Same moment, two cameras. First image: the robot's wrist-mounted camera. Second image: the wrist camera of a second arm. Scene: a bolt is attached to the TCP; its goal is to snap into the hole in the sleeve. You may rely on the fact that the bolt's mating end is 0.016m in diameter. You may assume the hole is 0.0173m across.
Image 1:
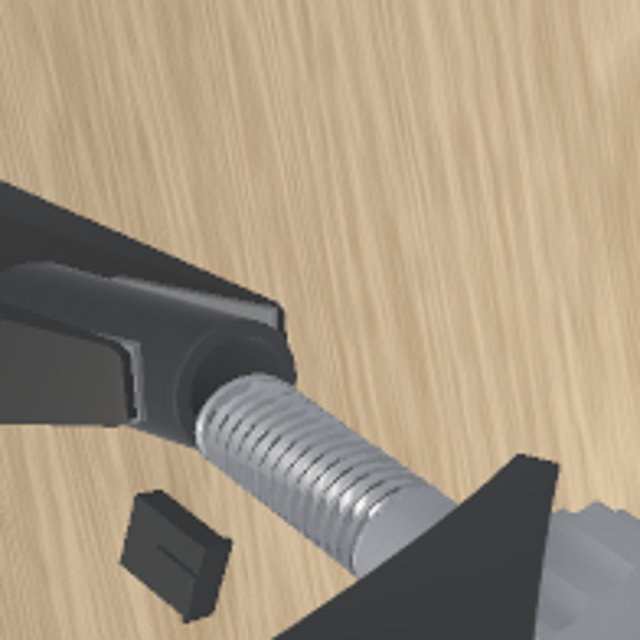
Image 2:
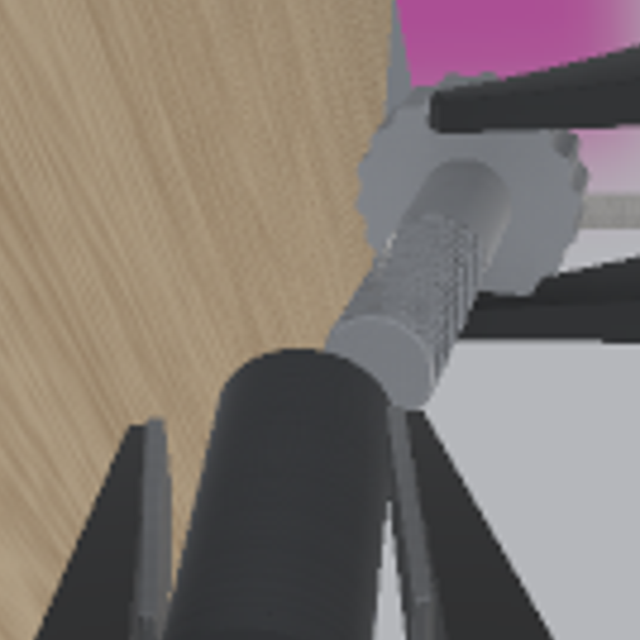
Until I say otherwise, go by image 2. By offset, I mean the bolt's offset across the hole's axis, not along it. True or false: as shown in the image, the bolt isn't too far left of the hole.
True
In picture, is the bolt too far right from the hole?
Yes
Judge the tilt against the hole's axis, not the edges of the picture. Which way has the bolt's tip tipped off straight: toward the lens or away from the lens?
Toward the lens, by 9°.
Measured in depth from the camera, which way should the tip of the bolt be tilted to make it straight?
Away from the camera
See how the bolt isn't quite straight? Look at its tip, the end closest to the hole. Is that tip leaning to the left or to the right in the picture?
Left
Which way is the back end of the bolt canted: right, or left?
It's canted right.
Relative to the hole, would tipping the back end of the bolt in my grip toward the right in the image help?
No
